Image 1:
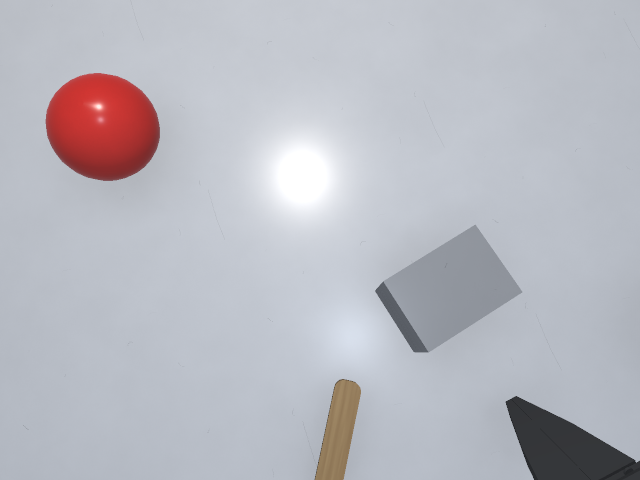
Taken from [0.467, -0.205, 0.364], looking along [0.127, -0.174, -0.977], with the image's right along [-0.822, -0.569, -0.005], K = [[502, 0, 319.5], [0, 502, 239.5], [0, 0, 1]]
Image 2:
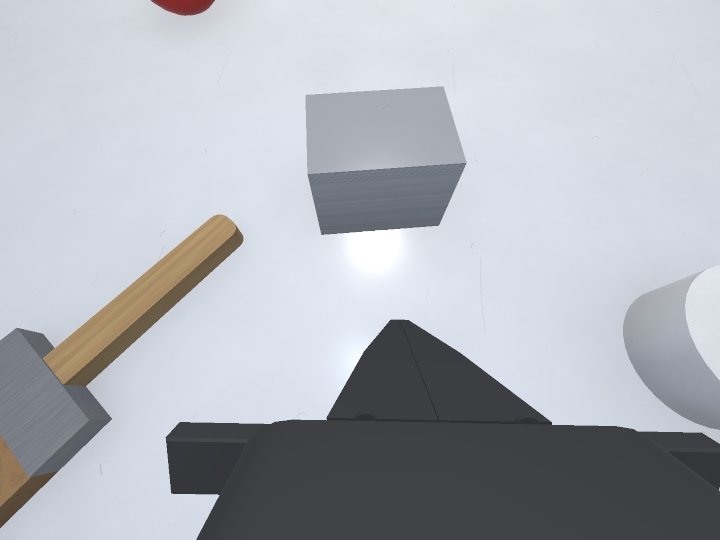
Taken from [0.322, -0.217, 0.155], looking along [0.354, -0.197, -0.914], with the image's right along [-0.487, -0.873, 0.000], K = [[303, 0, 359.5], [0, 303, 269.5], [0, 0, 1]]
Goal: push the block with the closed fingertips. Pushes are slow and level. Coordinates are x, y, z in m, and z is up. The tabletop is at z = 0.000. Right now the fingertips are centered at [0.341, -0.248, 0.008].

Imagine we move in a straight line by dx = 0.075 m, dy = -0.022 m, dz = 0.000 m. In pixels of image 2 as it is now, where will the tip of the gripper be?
[362, 204]

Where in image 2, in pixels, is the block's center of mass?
[378, 166]

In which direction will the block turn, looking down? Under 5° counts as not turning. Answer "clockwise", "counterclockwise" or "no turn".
clockwise
